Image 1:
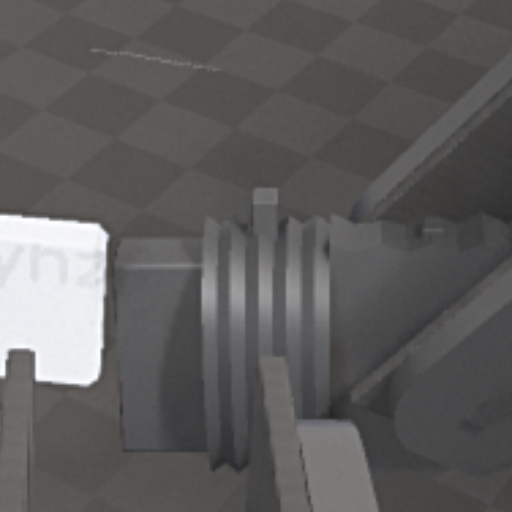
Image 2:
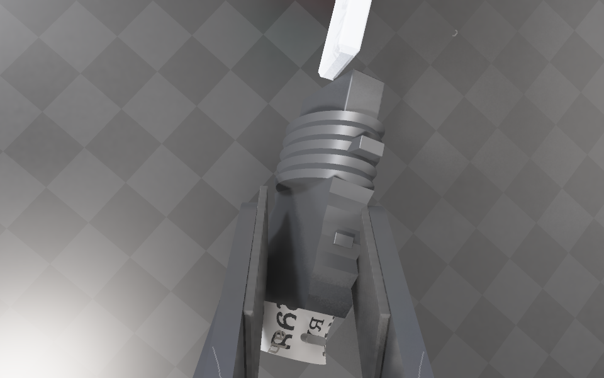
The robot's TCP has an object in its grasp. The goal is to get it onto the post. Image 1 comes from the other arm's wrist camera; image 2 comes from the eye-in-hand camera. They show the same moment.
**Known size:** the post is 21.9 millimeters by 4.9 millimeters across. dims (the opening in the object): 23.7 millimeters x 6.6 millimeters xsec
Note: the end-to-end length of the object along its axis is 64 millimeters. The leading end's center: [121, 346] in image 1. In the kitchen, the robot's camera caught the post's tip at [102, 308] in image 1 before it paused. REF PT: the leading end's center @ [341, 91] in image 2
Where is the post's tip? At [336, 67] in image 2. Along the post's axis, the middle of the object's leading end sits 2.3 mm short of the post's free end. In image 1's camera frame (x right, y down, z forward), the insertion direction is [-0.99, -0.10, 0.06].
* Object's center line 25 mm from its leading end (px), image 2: [320, 186]
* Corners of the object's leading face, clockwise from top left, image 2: [302, 99], [353, 67], [386, 82], [331, 110]

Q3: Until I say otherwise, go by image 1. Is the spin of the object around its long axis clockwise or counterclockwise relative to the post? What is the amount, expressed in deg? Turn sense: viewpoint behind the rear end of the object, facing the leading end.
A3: 15° clockwise
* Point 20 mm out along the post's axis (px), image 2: [315, 150]
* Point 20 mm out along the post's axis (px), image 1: [266, 324]

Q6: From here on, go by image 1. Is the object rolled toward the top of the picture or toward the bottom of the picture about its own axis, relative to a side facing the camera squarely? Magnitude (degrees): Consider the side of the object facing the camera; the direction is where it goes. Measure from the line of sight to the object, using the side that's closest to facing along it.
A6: 25° down
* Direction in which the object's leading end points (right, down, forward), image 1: [-0.99, 0.00, 0.14]

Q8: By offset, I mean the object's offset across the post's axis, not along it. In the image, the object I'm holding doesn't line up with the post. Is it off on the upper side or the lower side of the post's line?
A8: lower
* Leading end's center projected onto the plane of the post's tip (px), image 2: [343, 82]
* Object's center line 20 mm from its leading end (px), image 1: [279, 346]

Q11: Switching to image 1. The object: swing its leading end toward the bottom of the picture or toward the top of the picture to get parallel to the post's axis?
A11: Up

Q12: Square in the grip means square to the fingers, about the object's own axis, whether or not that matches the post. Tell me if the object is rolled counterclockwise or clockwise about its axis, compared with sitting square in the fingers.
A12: Clockwise

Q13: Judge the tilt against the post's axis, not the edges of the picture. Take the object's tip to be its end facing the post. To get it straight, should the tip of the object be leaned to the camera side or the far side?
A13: Lean it 5° to the camera side.

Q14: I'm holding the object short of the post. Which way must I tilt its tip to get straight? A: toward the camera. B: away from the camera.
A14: A
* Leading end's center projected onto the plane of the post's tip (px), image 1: [103, 344]

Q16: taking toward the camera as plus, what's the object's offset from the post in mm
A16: -9 mm

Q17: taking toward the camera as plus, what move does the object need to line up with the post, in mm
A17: +9 mm
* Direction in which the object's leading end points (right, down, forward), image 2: [0.21, -0.95, 0.23]
